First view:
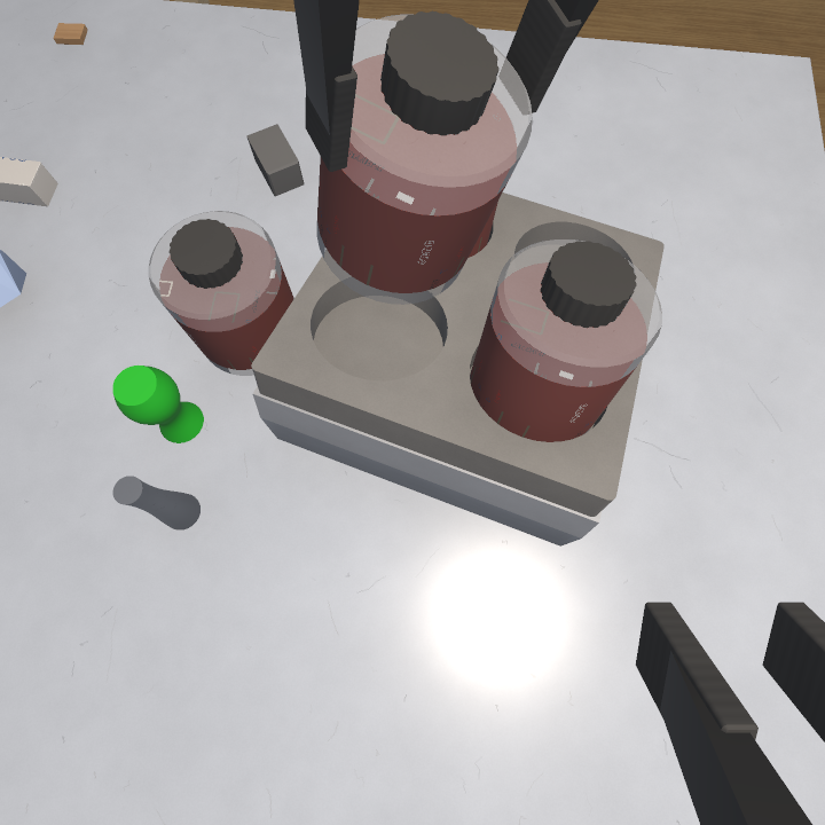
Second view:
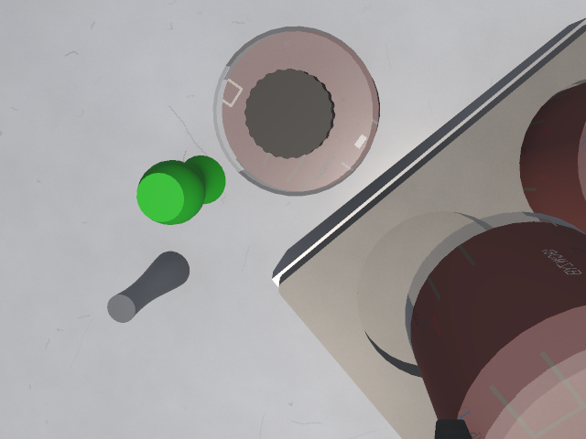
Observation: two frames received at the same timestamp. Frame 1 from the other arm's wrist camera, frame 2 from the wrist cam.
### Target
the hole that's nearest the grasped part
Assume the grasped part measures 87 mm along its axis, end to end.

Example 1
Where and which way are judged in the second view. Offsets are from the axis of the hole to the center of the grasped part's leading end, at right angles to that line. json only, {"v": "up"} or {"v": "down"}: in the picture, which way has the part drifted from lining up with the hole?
{"v": "up"}
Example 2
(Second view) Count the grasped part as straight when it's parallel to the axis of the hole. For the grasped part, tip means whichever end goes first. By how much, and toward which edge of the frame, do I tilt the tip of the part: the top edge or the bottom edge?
15° toward the bottom edge
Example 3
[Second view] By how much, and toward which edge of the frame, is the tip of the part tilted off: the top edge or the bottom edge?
15° toward the top edge
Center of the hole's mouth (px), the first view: (379, 323)
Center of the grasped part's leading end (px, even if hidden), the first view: (392, 238)
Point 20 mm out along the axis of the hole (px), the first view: (381, 295)
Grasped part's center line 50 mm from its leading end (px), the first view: (416, 152)
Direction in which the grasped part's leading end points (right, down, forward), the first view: [-0.19, 0.29, 0.94]
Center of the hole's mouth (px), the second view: (442, 296)
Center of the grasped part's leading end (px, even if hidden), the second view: (506, 307)
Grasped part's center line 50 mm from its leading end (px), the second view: (581, 406)
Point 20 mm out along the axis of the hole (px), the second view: (456, 307)
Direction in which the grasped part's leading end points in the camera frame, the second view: [0.00, -0.31, 0.95]
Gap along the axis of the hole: 46 mm
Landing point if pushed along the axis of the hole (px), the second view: (462, 282)
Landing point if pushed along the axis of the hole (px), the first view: (388, 310)
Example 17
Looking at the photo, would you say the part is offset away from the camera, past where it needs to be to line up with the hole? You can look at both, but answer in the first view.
Yes
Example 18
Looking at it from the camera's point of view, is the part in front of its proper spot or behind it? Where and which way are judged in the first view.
behind
